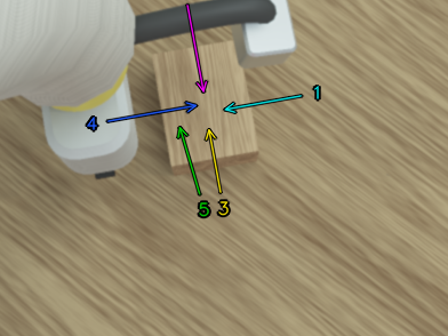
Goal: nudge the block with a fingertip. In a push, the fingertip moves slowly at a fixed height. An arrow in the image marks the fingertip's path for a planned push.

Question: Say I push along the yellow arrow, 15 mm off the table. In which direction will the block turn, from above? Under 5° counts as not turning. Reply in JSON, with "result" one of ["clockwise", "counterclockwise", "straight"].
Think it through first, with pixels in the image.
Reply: The push goes from (220, 192) to (209, 129).
In the image, it goes mostly up.
The center of mass is at (205, 109).
The push's line passes through the center of mass.
Pushing up, through the center of mass, slides it with almost no turn.
Answer: {"result": "straight"}
